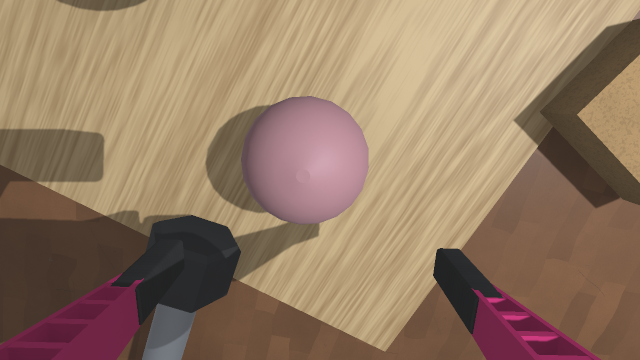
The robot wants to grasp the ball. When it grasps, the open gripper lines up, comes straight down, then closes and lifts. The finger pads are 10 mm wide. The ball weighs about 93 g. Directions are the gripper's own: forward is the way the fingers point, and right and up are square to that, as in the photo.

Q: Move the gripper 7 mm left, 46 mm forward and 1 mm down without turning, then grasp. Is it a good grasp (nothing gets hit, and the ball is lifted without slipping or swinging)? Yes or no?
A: No

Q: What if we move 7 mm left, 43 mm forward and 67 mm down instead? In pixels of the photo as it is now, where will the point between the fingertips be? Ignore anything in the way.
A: (295, 326)

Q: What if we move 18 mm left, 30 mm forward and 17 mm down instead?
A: (274, 259)

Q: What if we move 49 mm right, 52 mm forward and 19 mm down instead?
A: (397, 248)
